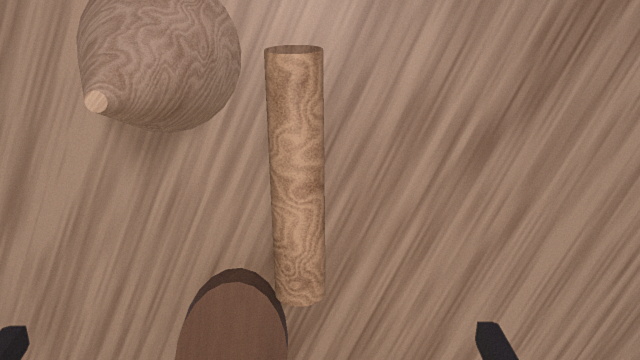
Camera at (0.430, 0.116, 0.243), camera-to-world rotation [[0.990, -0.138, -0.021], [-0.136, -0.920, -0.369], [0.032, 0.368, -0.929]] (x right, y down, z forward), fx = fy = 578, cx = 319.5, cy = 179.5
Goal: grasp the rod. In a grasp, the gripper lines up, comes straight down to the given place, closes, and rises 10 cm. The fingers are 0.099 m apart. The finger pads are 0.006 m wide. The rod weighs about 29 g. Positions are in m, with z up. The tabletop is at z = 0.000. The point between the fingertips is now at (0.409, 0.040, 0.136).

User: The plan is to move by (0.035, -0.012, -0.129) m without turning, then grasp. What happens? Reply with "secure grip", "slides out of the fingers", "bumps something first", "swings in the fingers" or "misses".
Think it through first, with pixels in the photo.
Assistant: Open fingertips: (246, 163) and (473, 164)
Their height above the table: 0.007 m
Way in: clear.
The fingers overlap it by 0.016 m from their tips.
Width at the pads: 0.023 m
Once gripped, the pads press on it about 5° from head-on.
Weight: about 29 g
Center of mass: (297, 180), 0.006 m horizontally from the middle of where it's gripped
The pads can hold that.
Answer: secure grip

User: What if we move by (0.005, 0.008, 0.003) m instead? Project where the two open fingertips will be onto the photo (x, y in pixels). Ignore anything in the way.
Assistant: (29, 309) and (500, 305)
